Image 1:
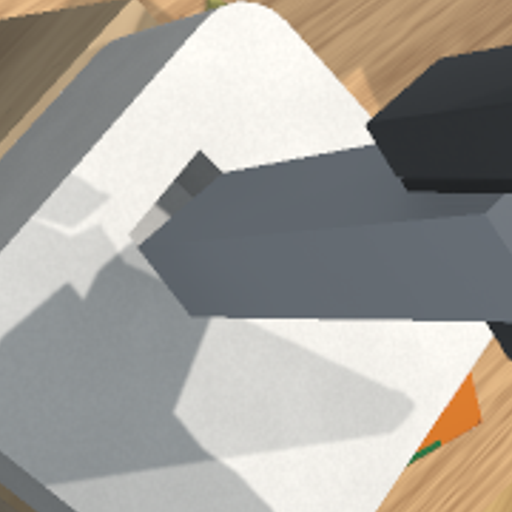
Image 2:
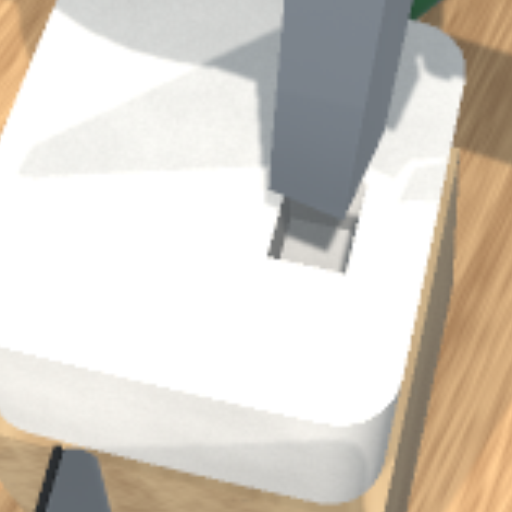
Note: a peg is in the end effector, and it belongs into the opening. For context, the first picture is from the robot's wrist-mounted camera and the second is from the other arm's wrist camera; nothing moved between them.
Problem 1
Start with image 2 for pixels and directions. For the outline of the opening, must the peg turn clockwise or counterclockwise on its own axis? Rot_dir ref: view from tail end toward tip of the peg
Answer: counterclockwise

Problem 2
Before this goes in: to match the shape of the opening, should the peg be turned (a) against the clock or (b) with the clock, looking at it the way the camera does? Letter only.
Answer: a

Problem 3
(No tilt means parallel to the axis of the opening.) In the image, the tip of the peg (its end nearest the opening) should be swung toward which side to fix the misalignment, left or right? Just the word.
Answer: right

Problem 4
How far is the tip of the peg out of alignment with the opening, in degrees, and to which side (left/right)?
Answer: 2.6 degrees, left

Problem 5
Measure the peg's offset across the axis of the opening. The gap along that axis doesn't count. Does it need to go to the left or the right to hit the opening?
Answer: left

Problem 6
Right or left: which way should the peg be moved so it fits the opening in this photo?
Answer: left

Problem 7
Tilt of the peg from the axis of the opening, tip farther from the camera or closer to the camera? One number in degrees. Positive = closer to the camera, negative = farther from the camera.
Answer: -1.3

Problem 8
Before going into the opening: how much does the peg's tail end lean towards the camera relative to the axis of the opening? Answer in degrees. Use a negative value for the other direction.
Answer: +1.3

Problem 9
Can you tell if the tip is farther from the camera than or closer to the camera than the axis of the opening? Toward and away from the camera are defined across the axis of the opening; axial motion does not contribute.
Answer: farther

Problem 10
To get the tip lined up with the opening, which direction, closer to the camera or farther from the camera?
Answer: closer
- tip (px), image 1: (207, 244)
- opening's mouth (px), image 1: (194, 221)
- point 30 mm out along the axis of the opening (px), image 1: (294, 218)
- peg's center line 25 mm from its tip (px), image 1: (291, 236)
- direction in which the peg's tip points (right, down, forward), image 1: [-0.56, 0.04, 0.83]
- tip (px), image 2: (326, 161)
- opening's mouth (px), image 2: (318, 218)
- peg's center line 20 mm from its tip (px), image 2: (337, 93)
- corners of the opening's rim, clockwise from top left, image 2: (291, 166), (367, 182), (345, 274), (266, 256)
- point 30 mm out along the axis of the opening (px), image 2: (323, 119)
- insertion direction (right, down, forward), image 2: [-0.06, 0.53, 0.85]
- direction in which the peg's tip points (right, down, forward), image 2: [-0.10, 0.51, 0.86]
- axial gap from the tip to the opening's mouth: 10.9 mm
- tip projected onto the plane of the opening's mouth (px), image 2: (324, 194)
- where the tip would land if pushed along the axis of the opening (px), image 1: (174, 243)
